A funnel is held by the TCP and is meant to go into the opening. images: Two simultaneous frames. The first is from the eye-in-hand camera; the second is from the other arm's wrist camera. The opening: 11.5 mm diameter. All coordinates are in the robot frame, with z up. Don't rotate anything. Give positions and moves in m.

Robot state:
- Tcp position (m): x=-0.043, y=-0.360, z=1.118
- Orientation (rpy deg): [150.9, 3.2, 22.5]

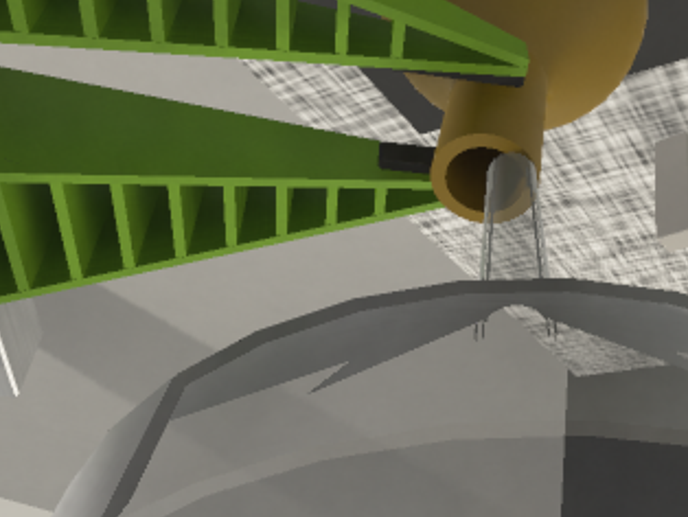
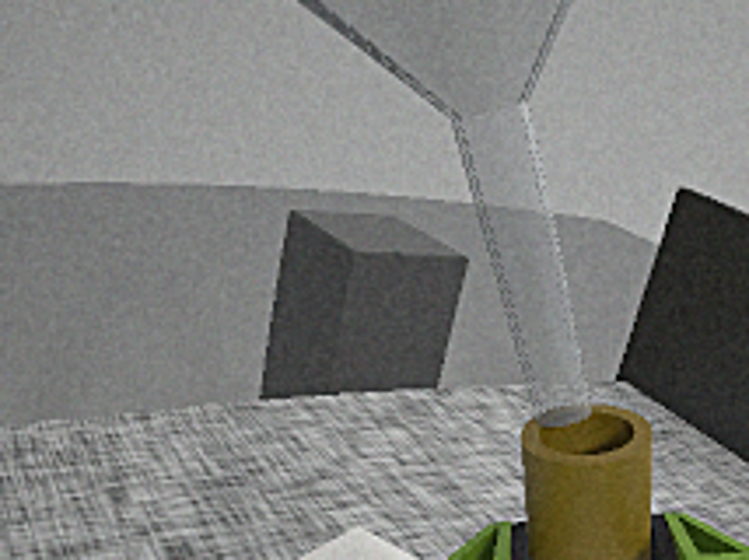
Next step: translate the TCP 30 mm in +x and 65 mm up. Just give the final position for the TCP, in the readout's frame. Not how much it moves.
x=-0.013, y=-0.360, z=1.183
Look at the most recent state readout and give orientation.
[150.9, 3.2, 22.5]
